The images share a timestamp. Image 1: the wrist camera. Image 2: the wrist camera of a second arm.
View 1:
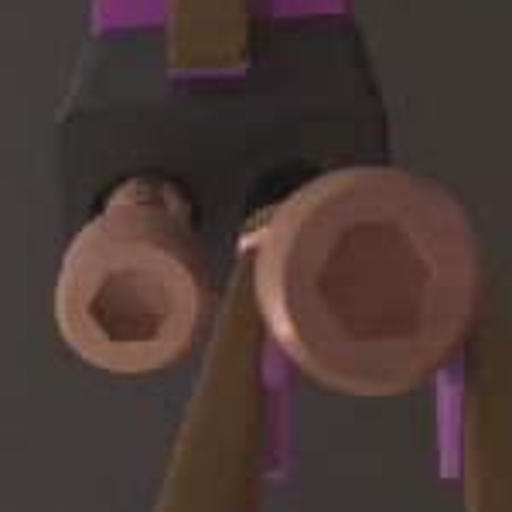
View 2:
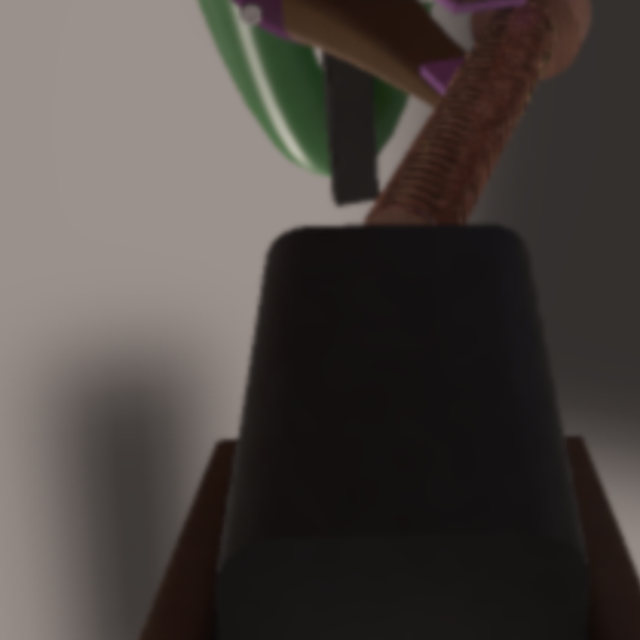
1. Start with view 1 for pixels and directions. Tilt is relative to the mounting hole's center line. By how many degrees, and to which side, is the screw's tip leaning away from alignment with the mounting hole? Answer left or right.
7 degrees, left
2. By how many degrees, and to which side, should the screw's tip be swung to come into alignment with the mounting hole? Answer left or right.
7 degrees, right
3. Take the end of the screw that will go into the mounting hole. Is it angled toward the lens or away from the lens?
Away from the lens
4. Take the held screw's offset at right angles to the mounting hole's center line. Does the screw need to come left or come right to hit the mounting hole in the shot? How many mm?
Right, 2.8 mm
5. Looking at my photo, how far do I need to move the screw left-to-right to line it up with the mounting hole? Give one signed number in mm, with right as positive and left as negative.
+2.8 mm
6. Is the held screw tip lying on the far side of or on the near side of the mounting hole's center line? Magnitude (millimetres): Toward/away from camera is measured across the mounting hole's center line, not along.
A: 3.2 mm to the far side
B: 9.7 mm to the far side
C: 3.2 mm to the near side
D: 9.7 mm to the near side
C
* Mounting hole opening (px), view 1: (299, 210)
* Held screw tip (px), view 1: (282, 249)
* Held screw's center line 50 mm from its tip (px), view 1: (343, 269)
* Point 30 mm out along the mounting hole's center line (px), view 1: (309, 301)
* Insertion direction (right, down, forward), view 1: [-0.11, -0.16, 0.98]
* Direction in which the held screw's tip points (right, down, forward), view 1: [-0.20, 0.19, 0.96]
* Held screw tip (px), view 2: (402, 244)
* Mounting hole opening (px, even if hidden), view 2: (377, 320)
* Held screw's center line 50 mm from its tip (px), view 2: (508, 59)
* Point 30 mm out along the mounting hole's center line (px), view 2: (378, 190)
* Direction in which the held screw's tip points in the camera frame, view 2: [-0.31, 0.51, -0.80]
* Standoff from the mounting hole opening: 20.8 mm
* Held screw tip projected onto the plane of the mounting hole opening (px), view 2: (405, 341)
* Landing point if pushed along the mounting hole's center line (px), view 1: (278, 191)
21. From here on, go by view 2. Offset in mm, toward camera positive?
-2.9 mm
